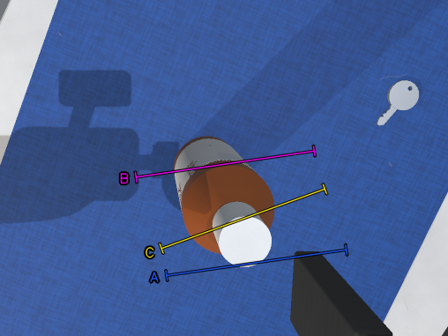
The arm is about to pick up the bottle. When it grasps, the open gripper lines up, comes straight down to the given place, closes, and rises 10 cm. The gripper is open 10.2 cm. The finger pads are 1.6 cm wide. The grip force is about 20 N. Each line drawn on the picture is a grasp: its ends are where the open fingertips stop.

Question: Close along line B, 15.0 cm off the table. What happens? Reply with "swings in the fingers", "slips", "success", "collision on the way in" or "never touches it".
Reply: never touches it
